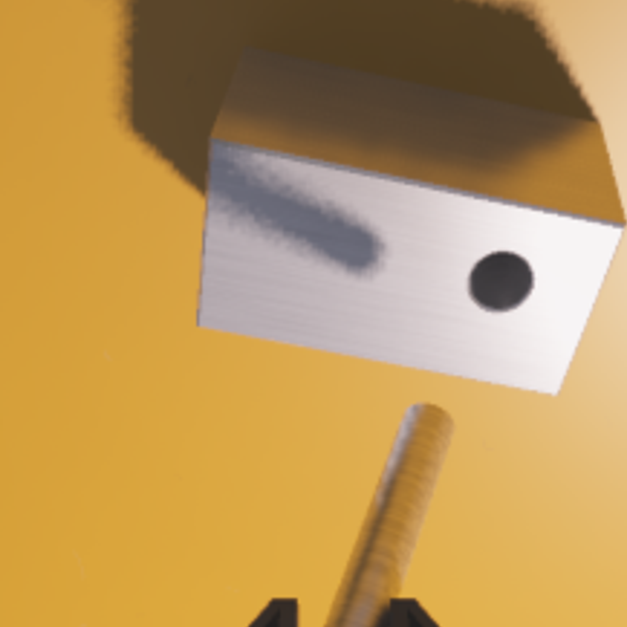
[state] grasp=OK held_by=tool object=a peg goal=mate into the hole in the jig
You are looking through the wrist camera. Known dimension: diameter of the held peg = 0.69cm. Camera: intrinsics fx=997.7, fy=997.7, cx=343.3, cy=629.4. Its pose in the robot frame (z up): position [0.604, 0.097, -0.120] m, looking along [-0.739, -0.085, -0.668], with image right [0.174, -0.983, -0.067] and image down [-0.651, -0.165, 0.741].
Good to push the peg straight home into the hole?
No. Tilt the peg's tail end 14° right and 7° closer to the camera, pivoting on its tip. Shift the peg 0.010 m right and 0.006 m closer to the camera. Then push it straight in.
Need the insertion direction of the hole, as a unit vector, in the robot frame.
[0.00, 0.00, -1.00]
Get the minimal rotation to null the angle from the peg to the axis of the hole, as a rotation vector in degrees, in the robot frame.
[12, 11, 0]
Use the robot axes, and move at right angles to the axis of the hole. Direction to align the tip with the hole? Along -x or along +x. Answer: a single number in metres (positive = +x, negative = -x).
0.009
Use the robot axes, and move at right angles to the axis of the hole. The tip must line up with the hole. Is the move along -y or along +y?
-y
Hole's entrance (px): (500, 282)
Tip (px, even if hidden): (429, 421)
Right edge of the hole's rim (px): (532, 280)
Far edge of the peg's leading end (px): (431, 437)
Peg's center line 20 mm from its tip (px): (387, 537)
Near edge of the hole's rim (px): (500, 253)
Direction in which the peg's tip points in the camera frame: [0.29, -0.80, 0.53]
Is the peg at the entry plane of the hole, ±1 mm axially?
No
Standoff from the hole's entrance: 0.023 m
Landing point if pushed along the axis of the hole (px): (431, 325)
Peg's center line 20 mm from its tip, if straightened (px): (428, 525)
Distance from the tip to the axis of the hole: 0.012 m
